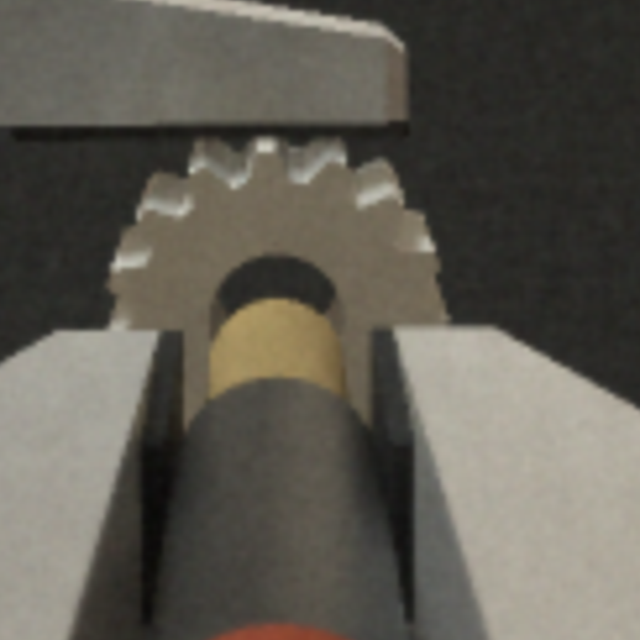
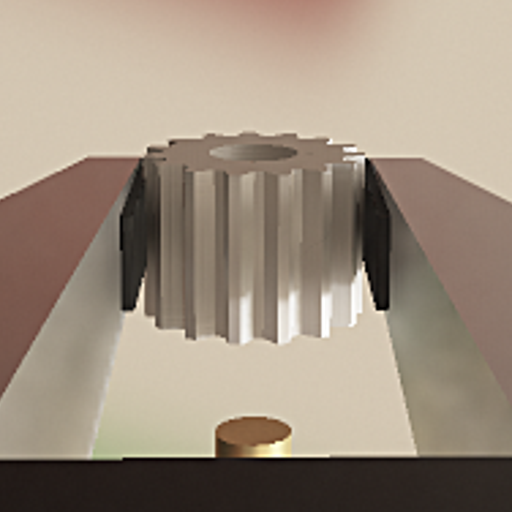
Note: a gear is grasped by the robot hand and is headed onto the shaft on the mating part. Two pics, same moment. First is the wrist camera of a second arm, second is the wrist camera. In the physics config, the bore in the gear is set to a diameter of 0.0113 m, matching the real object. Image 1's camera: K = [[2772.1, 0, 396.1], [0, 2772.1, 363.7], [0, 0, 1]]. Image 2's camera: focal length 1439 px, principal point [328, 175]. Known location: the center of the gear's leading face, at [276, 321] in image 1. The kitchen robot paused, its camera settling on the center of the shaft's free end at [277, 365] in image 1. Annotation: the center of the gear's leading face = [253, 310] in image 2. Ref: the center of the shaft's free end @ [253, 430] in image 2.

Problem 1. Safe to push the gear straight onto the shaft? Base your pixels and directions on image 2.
Yes. It's lined up and straight, so push it straight on.
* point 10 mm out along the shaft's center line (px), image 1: [276, 338]
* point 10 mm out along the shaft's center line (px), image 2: [253, 359]
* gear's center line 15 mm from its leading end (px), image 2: [254, 198]
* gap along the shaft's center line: 17 mm
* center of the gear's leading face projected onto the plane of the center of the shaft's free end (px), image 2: [253, 430]
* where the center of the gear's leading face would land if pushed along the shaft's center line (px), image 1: [277, 365]
